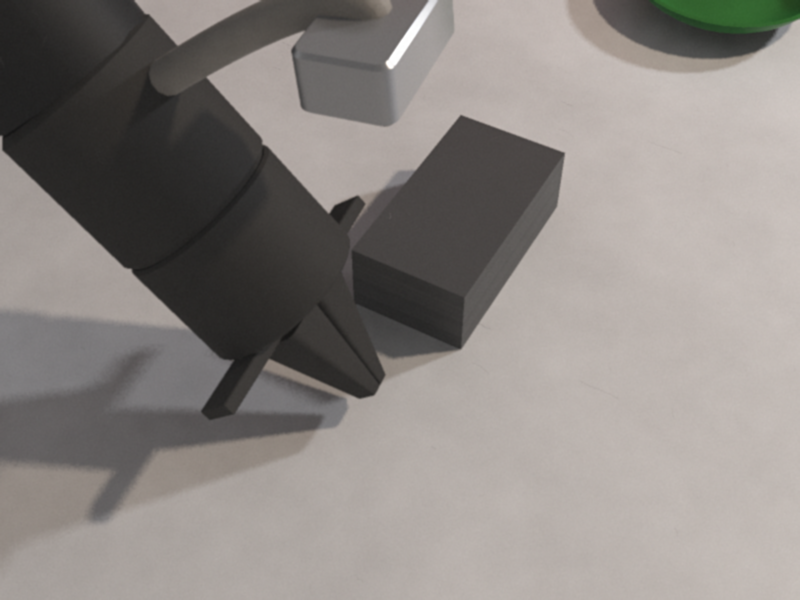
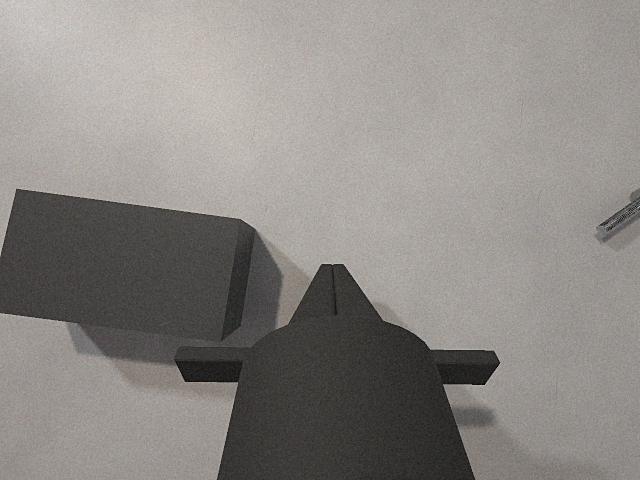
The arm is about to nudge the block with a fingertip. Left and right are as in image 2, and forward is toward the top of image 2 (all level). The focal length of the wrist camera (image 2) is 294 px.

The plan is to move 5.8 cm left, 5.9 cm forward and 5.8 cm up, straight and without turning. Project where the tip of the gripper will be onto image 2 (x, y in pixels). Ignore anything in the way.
(185, 110)

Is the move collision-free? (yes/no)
yes
